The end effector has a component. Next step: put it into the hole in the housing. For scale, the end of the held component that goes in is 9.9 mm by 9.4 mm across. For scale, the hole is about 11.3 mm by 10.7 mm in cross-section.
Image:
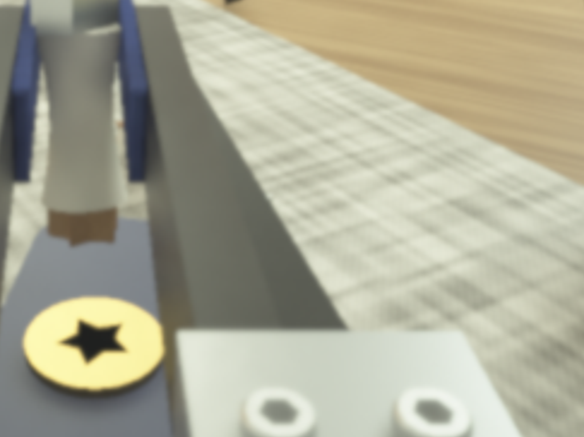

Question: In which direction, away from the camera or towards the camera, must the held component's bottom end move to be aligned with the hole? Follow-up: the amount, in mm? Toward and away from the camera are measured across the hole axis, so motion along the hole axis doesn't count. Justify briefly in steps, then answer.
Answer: Bottom at (85, 236), hole at (94, 340)
Gap along the axis ≈ 19.8 mm
Pushed straight in, it lands at (87, 357)
Its miss has a component of 17.3 px towards the camera
Scale that way ≈ 4.52 px/mm
Offset = 17.3 / 4.52 = 3.8 mm
Answer: 3.8 mm away
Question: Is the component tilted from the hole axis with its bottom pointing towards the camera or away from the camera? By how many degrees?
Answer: 14 degrees towards
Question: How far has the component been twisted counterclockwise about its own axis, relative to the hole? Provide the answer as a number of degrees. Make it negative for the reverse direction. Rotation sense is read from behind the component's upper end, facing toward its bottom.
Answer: -12
